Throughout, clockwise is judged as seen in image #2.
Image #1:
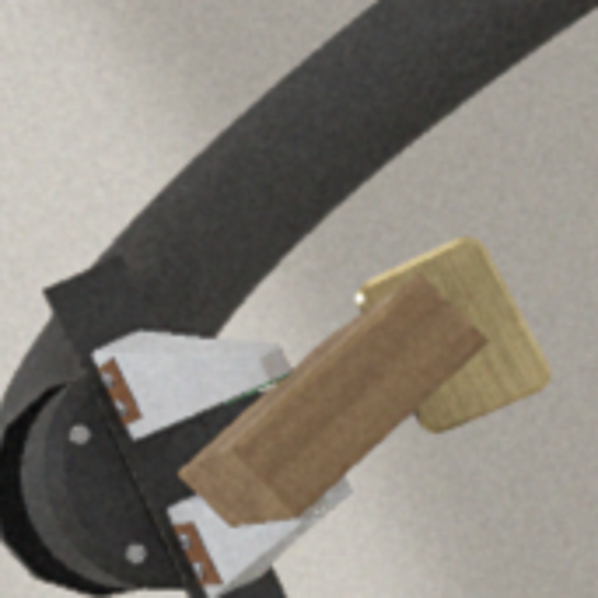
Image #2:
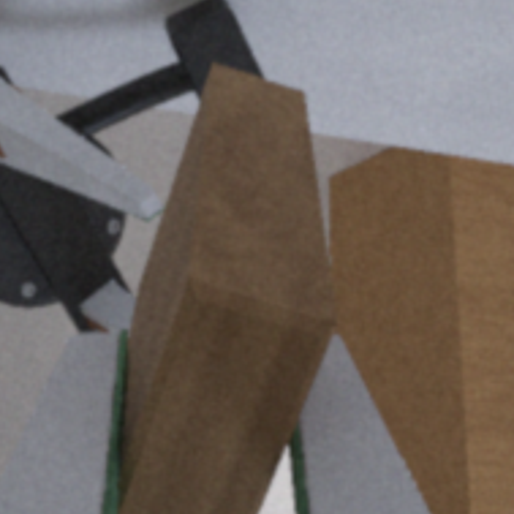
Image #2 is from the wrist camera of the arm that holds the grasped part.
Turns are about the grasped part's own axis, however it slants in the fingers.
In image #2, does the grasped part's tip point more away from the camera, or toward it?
Away
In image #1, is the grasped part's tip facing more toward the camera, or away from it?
Toward
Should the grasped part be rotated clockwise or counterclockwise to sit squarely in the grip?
Counterclockwise
